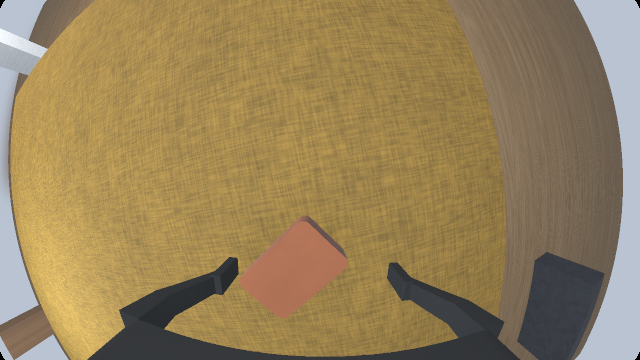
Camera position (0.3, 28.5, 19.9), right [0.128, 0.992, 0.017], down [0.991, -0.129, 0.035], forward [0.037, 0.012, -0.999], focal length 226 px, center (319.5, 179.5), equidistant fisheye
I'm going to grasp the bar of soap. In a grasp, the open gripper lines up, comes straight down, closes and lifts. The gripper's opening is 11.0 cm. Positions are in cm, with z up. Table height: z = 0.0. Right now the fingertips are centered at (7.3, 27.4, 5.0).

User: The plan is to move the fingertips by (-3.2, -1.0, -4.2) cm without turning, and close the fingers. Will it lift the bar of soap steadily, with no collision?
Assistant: No
